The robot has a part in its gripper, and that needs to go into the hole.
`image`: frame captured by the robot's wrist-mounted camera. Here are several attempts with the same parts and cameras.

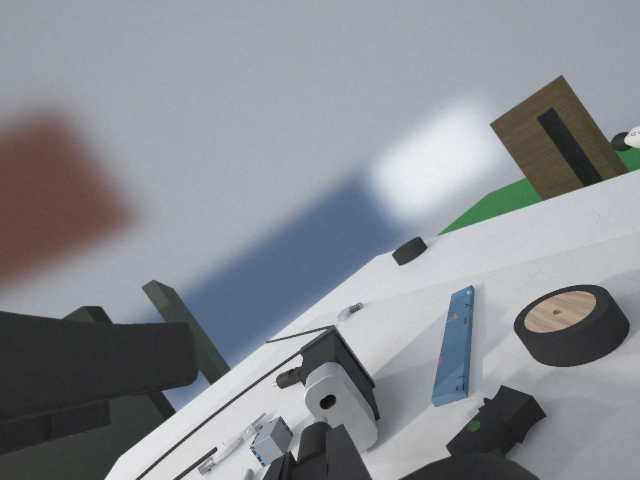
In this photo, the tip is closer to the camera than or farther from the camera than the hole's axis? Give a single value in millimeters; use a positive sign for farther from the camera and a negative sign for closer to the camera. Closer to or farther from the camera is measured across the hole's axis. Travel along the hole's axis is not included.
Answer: 1.2
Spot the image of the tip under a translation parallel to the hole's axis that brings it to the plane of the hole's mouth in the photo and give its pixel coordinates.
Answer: (320, 404)

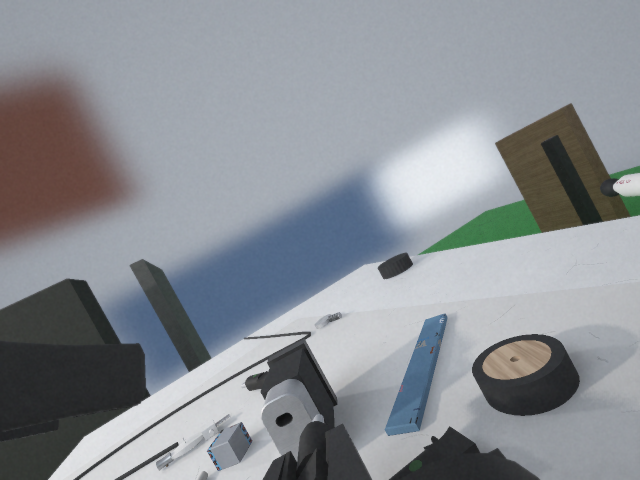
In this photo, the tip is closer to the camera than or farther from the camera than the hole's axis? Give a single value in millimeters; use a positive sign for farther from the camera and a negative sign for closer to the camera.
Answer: -11.0
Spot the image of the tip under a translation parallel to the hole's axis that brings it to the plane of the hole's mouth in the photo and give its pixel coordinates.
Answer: (317, 401)

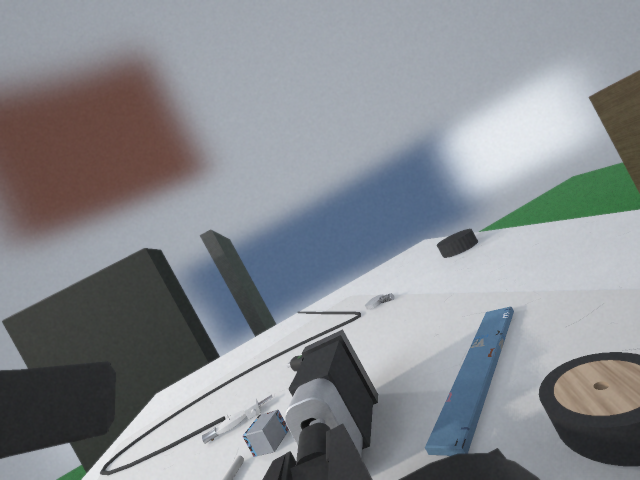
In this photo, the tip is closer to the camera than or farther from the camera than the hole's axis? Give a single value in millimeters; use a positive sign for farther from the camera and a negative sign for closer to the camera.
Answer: -2.7
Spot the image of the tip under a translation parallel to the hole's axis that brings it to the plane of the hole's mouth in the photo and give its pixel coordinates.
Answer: (317, 422)

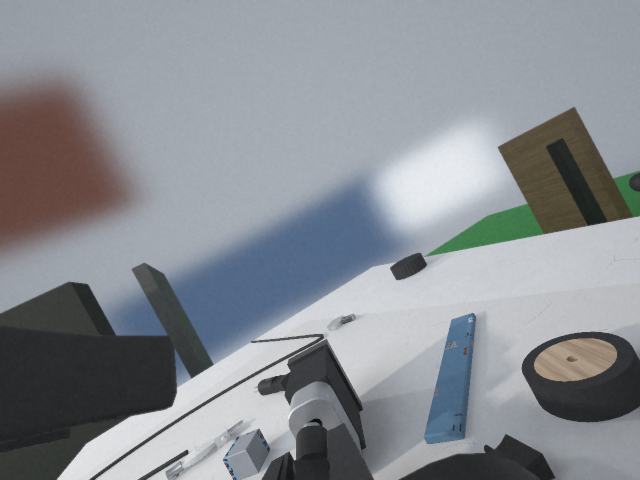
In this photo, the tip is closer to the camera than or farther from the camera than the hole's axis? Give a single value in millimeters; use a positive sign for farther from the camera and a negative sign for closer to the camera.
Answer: -1.2
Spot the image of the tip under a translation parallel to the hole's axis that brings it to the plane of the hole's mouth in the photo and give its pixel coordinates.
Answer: (312, 423)
